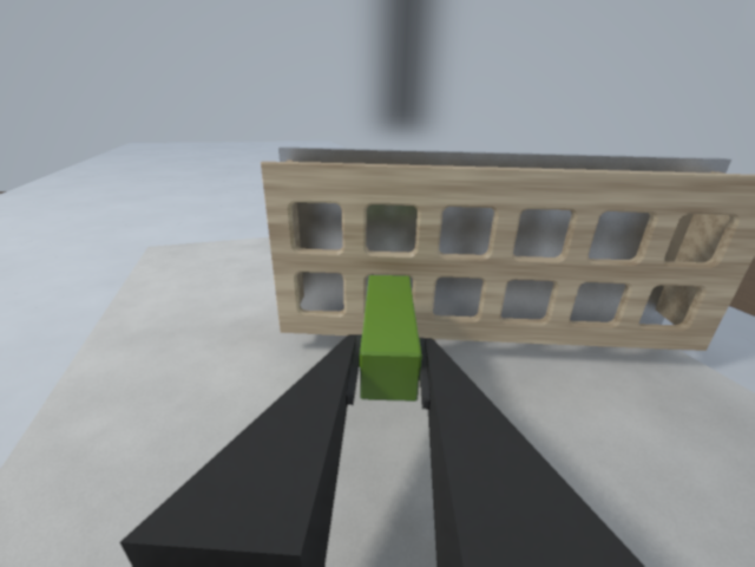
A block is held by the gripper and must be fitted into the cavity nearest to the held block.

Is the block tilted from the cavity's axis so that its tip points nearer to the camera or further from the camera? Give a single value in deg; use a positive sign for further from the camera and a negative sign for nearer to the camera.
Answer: 2
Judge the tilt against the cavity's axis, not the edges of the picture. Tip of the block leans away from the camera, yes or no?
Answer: Yes
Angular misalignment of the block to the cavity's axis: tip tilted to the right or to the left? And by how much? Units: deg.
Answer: 1 deg left
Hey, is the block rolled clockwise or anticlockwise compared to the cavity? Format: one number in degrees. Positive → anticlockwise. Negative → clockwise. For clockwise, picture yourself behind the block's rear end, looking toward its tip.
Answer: 0
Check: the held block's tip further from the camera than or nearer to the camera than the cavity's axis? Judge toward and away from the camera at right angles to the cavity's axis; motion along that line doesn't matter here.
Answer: Nearer
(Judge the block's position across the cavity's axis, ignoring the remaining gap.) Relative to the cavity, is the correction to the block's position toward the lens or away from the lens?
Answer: Away from the lens
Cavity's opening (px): x=388, y=297
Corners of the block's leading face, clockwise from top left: x=370, y=275, x=408, y=276, x=406, y=310, x=370, y=309
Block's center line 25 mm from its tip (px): x=389, y=321
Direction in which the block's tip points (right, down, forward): [0.02, -0.41, 0.91]
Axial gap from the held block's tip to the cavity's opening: 8 mm
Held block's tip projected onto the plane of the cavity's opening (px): x=389, y=285
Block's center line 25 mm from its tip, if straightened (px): x=387, y=323
